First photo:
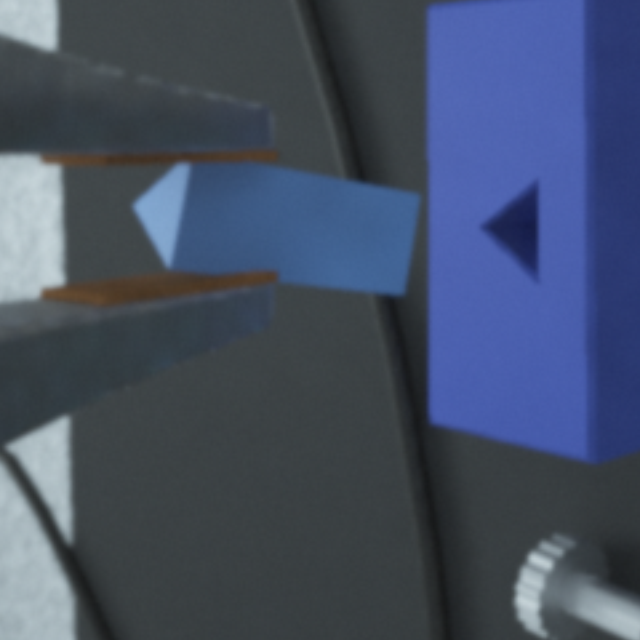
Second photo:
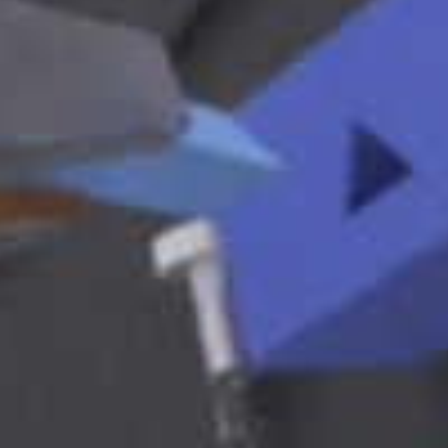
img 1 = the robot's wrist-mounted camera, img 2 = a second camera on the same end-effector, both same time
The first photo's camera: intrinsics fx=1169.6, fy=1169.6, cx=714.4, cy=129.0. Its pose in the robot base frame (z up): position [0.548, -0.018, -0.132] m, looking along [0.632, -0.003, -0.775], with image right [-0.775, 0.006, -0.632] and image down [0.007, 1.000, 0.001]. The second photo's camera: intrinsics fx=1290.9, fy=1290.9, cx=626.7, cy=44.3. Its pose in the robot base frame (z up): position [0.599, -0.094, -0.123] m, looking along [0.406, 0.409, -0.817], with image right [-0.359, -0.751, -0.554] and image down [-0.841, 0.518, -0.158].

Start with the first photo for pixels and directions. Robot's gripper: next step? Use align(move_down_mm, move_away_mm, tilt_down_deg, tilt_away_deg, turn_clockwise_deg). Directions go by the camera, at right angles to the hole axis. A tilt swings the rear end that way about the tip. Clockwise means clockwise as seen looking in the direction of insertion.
align(-0.2, 1.3, 11, 1, 0)
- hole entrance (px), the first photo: (518, 230)
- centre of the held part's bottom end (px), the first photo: (394, 243)
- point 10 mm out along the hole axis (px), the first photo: (451, 236)
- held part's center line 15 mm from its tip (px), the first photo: (267, 223)
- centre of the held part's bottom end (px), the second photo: (238, 167)
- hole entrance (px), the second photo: (369, 170)
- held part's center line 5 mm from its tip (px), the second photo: (204, 158)
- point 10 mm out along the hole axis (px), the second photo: (301, 162)
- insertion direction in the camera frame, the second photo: [0.55, 0.16, 0.82]
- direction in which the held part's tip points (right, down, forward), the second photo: [0.39, 0.26, 0.88]
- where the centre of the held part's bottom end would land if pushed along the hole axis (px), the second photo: (372, 181)
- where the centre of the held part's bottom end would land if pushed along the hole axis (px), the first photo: (525, 231)
